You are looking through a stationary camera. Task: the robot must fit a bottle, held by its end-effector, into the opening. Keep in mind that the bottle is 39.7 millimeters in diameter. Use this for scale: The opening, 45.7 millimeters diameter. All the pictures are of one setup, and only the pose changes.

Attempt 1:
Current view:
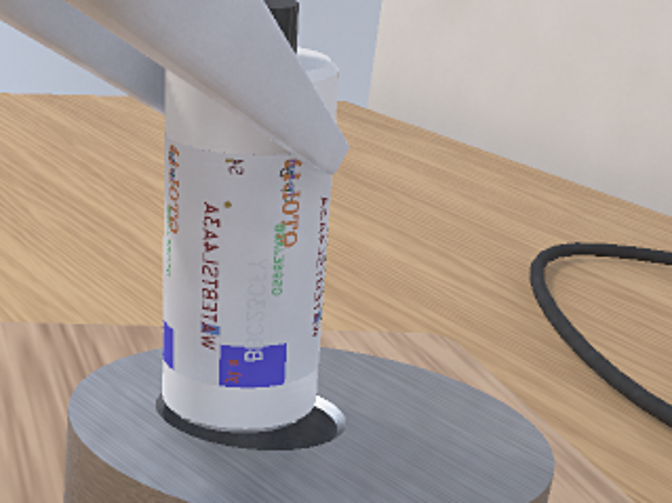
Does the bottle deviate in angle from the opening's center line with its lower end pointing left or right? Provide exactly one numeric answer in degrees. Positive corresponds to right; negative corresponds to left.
4
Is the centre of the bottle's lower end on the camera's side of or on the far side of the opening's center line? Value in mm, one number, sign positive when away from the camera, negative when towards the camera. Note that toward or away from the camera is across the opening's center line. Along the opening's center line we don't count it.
1.3
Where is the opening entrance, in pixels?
(251, 411)

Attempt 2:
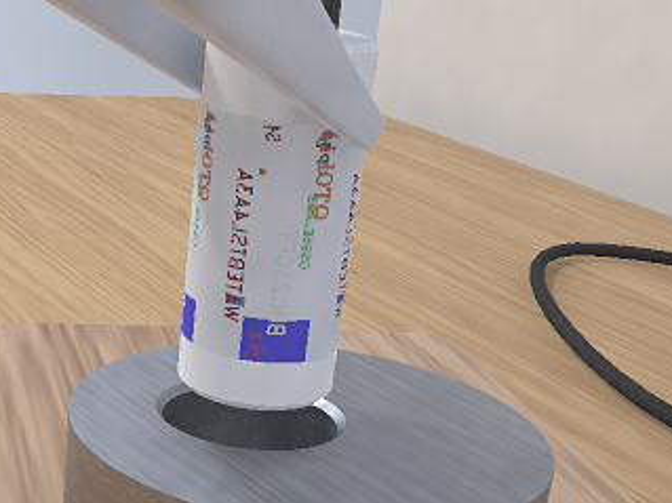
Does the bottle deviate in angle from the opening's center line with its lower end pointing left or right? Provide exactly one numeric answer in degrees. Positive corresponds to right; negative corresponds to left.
0
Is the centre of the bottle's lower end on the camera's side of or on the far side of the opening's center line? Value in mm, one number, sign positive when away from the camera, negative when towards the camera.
0.0
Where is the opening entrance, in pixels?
(251, 411)

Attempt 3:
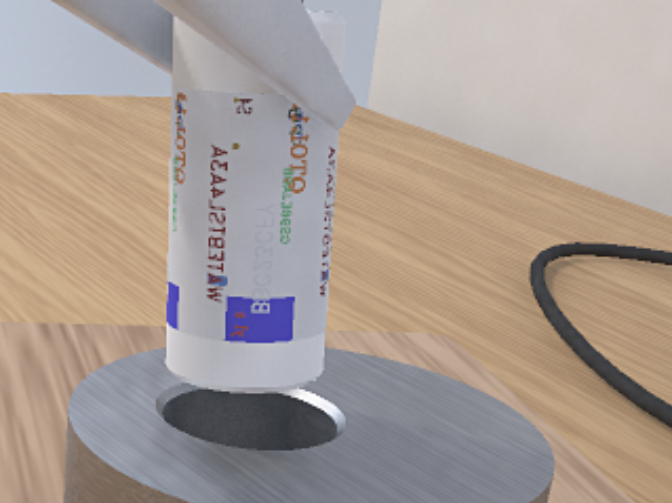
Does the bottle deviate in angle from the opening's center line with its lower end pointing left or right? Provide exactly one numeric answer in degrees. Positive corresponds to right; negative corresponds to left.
4
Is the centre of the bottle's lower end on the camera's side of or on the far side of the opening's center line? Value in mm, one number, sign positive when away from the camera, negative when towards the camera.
-3.4
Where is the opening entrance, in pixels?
(251, 411)
